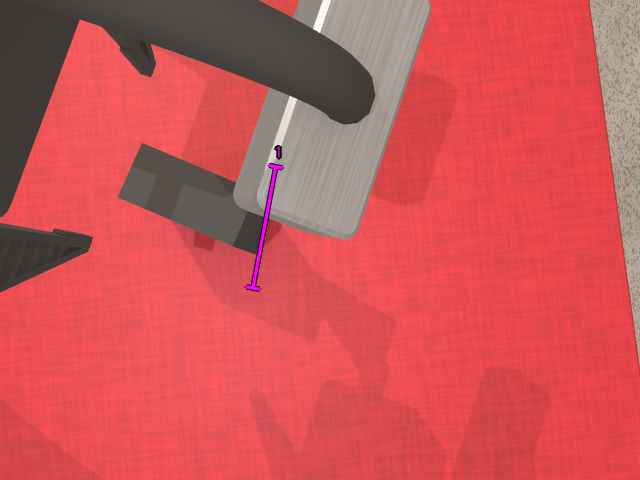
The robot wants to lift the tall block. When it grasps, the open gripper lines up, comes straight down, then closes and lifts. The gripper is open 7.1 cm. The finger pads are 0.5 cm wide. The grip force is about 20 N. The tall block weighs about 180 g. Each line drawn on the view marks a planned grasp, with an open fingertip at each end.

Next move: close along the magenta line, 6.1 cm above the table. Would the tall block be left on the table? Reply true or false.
true
